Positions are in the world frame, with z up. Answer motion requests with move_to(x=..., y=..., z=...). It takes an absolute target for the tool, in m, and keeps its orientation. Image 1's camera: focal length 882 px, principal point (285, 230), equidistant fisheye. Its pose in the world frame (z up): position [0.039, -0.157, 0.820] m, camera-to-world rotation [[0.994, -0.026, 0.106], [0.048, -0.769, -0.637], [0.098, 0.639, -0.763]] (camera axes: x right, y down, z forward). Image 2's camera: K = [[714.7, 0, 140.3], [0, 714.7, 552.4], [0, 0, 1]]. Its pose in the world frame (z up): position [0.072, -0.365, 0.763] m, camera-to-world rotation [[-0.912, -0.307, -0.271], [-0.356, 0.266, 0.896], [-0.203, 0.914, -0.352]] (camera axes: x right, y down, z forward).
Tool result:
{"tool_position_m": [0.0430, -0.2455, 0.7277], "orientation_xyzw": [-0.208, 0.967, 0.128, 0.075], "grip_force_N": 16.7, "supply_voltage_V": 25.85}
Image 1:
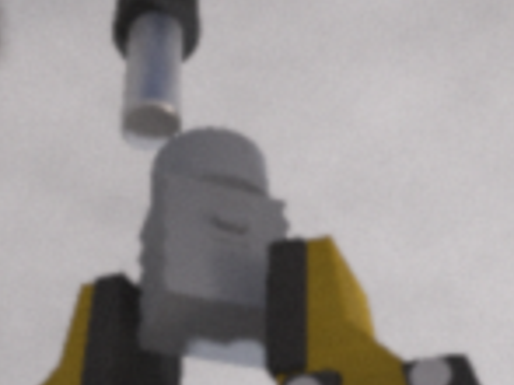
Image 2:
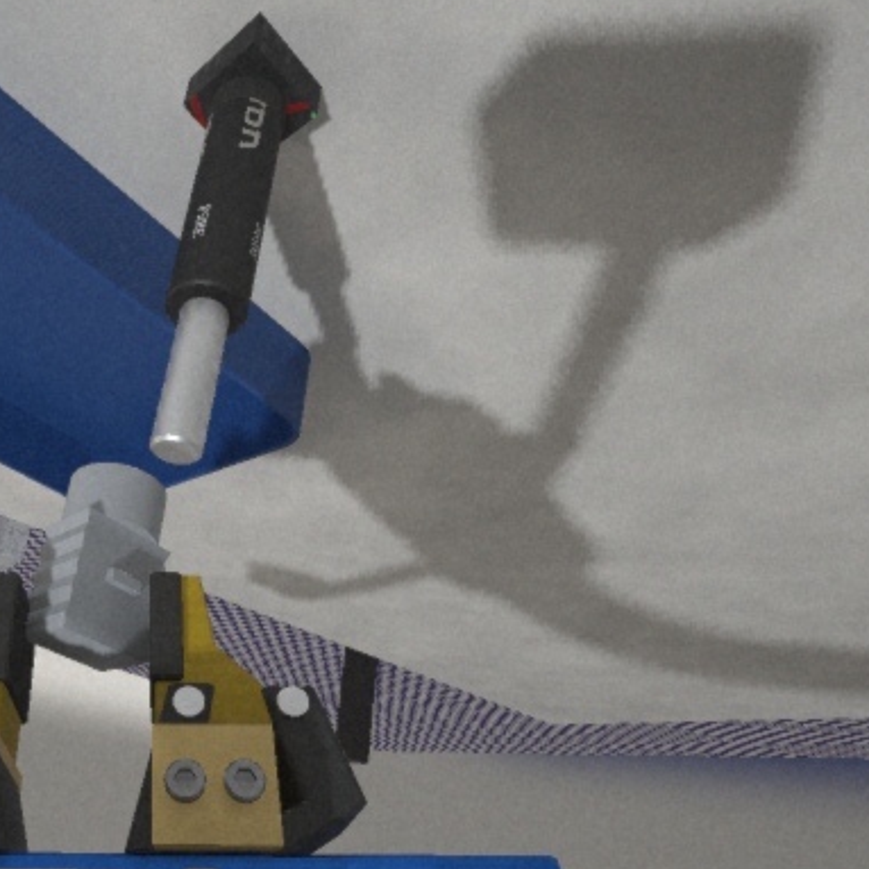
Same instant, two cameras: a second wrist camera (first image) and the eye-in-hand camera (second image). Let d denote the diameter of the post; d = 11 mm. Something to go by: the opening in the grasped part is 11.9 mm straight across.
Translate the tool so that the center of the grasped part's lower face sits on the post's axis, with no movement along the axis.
move_to(x=0.0332, y=-0.2451, z=0.7277)
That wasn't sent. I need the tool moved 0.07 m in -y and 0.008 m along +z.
move_to(x=0.0430, y=-0.3155, z=0.7357)
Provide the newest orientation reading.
[-0.208, 0.967, 0.128, 0.075]
